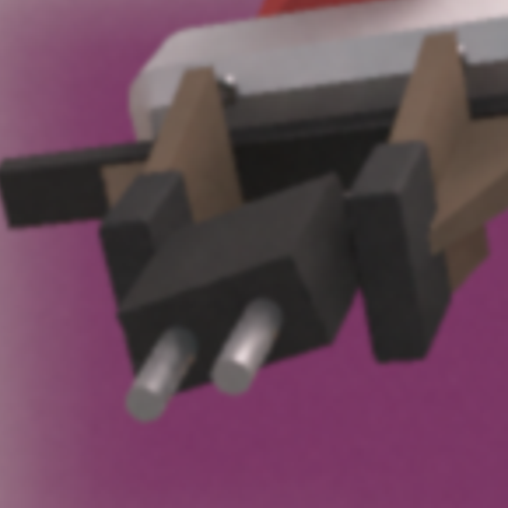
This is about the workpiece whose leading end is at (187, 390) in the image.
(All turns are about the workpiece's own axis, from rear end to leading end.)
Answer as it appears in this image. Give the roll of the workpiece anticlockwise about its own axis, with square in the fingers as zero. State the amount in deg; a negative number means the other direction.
13

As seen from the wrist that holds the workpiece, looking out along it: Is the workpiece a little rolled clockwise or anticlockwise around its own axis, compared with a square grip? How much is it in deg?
Clockwise, 13 degrees

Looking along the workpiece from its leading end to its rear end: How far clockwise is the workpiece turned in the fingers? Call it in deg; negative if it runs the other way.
-13

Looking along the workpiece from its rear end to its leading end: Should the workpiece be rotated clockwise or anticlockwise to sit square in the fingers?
Anticlockwise
